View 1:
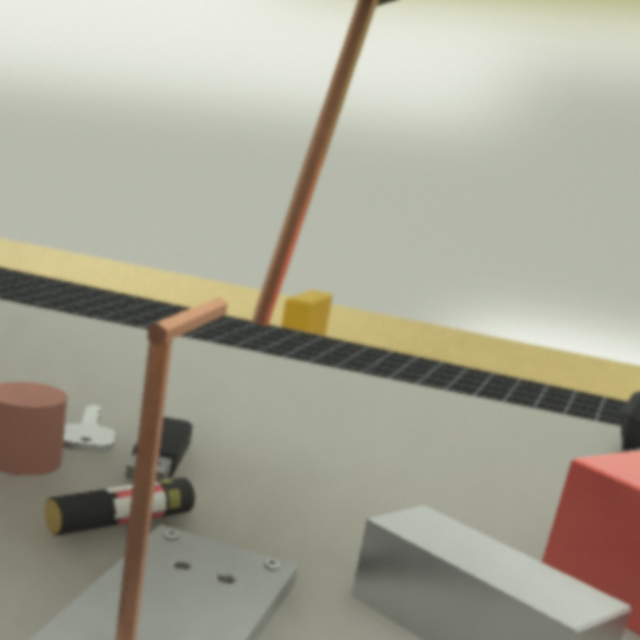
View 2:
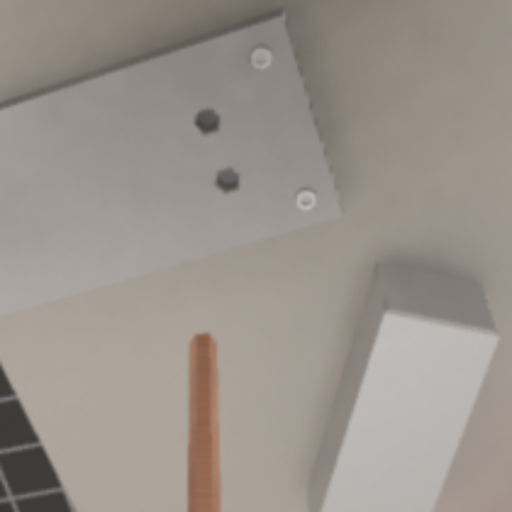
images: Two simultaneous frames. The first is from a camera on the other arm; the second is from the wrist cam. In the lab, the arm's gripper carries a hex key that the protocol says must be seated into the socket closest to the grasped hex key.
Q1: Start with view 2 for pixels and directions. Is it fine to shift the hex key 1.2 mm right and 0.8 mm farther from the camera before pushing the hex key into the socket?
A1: No. Tilt the hex key's tail end 4.2° left and 8.9° closer to the camera, pivoting on its tip. Twist it 18.5° counterclockwise, as seen from its tail end. Then make that move, and guide it straight in.
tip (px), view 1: (259, 323)
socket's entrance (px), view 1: (226, 578)
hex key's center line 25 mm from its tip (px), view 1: (297, 210)
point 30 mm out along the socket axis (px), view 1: (244, 463)
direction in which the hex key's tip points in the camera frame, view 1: [-0.25, 0.87, 0.42]
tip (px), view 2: (202, 342)
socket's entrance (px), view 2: (227, 180)
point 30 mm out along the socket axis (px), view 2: (221, 248)
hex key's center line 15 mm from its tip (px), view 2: (203, 414)
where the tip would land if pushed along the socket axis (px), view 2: (221, 176)
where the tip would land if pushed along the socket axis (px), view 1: (220, 578)
